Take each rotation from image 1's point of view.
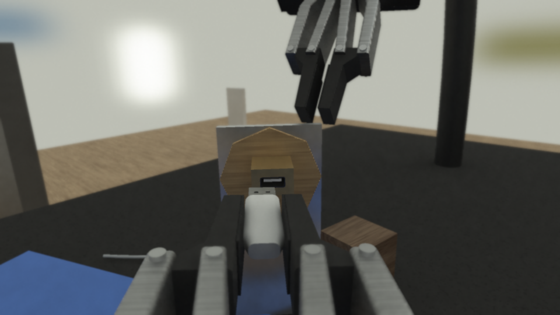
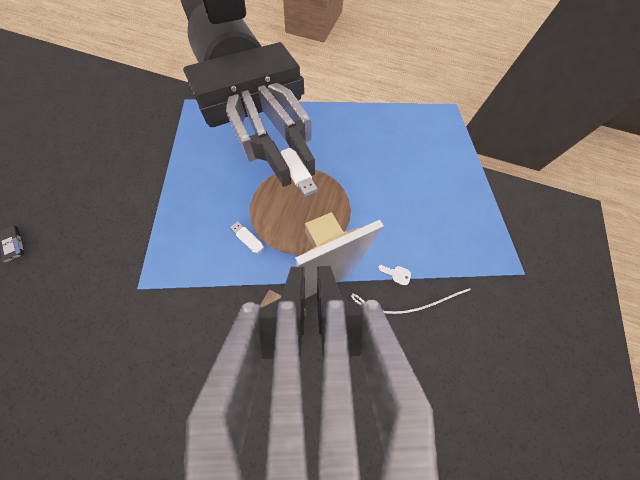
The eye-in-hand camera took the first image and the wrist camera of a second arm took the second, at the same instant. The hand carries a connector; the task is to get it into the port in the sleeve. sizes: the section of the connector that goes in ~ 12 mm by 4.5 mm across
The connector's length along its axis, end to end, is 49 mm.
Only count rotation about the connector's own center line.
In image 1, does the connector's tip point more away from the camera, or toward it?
away
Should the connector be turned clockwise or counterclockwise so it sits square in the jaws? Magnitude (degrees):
0.0 deg
